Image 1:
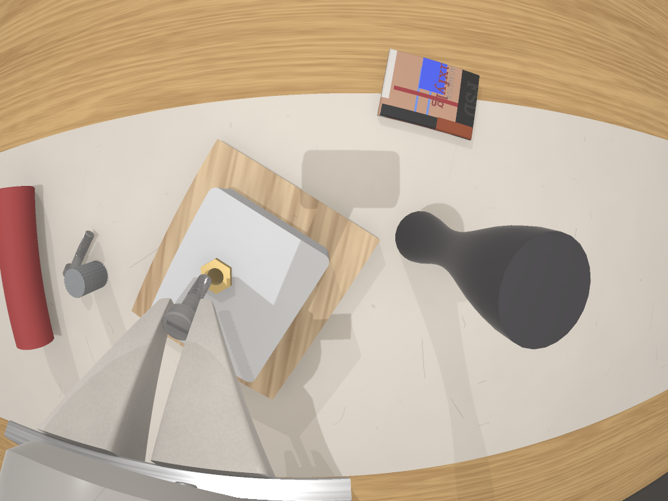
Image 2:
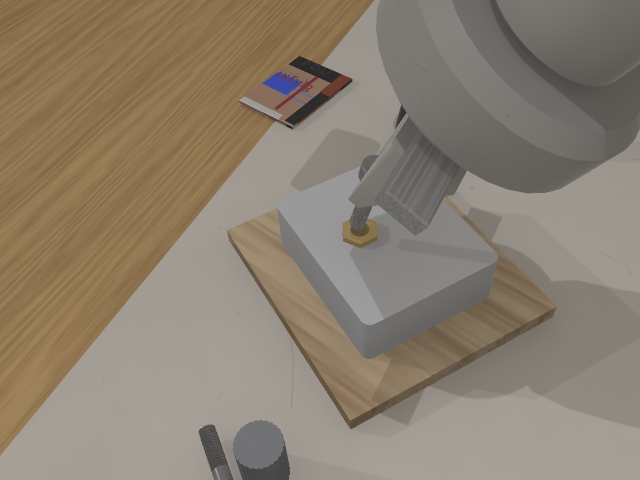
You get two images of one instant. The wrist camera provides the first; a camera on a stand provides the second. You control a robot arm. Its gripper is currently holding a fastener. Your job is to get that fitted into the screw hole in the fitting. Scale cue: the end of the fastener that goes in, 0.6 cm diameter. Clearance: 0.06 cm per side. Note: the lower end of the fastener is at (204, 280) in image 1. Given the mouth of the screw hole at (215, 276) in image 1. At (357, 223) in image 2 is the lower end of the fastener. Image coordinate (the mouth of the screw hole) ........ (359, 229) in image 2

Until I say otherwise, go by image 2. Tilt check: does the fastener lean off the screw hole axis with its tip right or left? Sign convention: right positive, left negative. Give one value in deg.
-13
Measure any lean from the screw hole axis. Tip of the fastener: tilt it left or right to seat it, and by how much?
Right by 13°
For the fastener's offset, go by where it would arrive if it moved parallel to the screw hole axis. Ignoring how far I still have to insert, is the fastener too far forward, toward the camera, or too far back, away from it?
It's too far forward.
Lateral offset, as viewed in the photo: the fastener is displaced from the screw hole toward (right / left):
Left
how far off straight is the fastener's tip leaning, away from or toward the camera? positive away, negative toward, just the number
+6°
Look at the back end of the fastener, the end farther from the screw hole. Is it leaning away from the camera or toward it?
Toward it
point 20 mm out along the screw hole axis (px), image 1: (198, 289)
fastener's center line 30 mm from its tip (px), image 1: (179, 324)
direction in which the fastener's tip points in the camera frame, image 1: [-0.04, -0.40, 0.92]
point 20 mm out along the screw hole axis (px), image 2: (359, 191)
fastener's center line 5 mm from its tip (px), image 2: (360, 215)
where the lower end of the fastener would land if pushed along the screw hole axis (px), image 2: (357, 233)
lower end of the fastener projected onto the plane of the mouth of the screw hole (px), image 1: (209, 276)
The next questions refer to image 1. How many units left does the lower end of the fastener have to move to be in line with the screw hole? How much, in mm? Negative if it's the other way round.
-2.6
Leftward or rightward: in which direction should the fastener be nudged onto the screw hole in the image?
Rightward
